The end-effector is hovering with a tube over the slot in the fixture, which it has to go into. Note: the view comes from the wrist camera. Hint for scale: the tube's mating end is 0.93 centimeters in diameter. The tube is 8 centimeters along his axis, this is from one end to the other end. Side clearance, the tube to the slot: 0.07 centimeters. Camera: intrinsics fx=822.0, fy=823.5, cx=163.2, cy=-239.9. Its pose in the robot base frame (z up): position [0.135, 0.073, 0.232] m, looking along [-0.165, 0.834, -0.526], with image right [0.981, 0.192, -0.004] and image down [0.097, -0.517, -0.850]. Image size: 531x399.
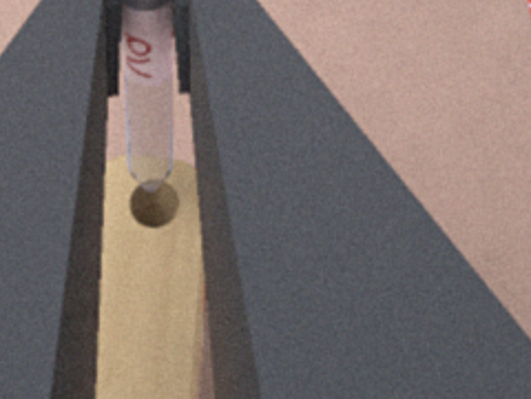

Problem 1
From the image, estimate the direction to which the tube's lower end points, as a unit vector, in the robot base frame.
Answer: [0.00, 0.00, -1.00]

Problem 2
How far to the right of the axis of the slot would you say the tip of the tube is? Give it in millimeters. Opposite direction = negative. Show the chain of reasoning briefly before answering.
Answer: Lower end at (150, 186), slot at (154, 203)
Gap along the axis ≈ 6.6 mm
Pushed straight in, it lands at (151, 204)
Its miss has a component of 2.8 px to the left
Scale that way ≈ 4.65 px/mm
Offset = 2.8 / 4.65 = 0.6 mm
So: -0.6

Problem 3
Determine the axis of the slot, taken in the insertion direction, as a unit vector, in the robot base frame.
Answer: [0.00, 0.00, -1.00]

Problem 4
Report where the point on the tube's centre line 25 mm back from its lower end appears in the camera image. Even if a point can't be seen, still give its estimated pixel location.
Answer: (149, 112)

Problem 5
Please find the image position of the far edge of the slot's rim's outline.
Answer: (153, 179)

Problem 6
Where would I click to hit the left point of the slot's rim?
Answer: (129, 203)

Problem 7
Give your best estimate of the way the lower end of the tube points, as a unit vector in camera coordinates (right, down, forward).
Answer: [0.00, 0.85, 0.53]

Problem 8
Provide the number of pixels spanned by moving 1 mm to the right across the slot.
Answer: 4.6
